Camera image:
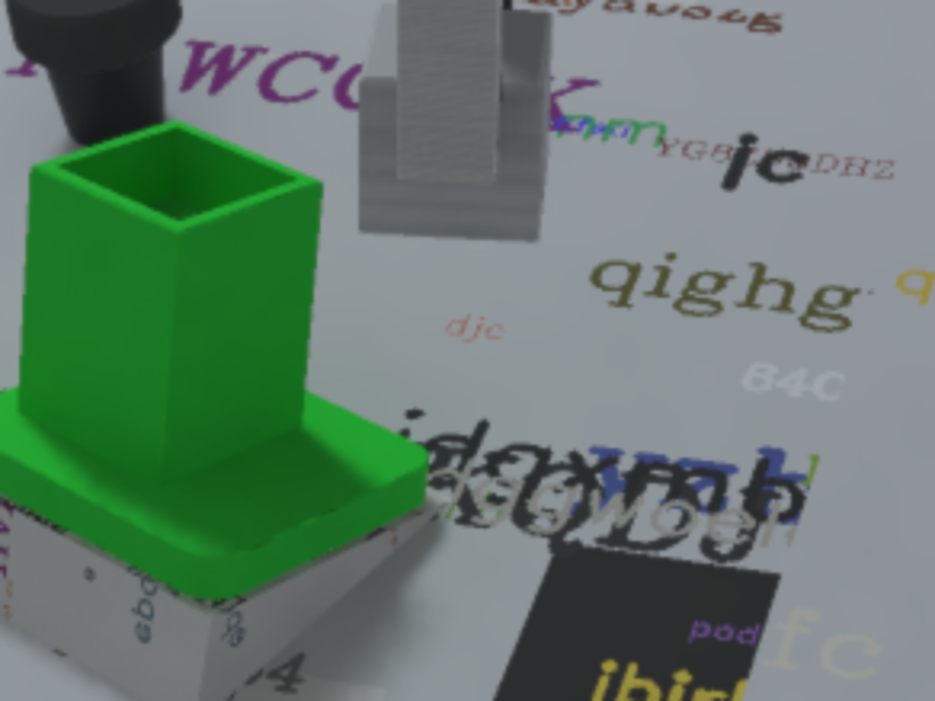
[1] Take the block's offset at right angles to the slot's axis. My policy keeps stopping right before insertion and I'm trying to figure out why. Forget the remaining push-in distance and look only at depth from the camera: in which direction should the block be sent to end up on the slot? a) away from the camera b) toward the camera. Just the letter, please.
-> a

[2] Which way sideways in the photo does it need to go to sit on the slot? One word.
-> left

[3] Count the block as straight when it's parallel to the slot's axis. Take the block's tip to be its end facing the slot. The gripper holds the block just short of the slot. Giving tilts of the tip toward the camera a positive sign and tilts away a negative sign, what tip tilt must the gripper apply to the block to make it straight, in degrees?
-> +6°

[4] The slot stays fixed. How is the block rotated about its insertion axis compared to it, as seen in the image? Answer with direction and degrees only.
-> counterclockwise 35 degrees

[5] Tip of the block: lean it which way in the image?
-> Left

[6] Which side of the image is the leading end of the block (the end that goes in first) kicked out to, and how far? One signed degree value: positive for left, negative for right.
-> -5°

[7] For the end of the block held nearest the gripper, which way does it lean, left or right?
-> left
